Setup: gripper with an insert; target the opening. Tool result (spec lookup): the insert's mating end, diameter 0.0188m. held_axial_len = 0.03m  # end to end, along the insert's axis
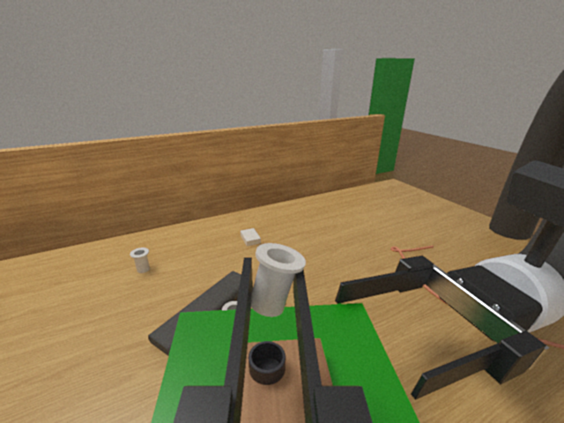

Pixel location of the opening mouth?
(267,355)

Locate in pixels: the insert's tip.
(266,304)

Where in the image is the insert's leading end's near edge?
(267,316)

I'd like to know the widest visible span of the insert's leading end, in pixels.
35 px

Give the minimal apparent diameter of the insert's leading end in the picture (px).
21 px

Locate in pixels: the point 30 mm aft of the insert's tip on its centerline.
(280,256)

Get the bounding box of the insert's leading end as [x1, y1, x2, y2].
[249, 293, 283, 316]

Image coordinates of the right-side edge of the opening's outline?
(282,355)

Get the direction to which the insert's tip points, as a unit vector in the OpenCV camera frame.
[-0.25, 0.91, 0.35]

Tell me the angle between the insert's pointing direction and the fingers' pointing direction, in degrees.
94 deg

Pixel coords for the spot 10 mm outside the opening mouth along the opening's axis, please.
(266,344)

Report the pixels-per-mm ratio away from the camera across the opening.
1.4

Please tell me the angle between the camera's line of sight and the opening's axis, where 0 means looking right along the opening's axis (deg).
39 deg

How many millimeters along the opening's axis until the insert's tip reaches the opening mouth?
42.5 mm

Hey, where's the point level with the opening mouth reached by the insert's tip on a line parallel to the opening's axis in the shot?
(267,358)

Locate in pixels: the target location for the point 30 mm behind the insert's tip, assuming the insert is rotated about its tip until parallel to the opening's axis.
(266,257)

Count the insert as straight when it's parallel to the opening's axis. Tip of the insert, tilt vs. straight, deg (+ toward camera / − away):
6°

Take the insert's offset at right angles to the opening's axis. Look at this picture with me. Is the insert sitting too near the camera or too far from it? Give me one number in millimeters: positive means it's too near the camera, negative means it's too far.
+1.9 mm

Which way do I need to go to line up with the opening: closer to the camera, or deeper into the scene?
Deeper into the scene.

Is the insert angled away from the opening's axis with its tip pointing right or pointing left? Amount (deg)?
left, 14 deg

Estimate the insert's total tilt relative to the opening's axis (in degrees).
16 deg
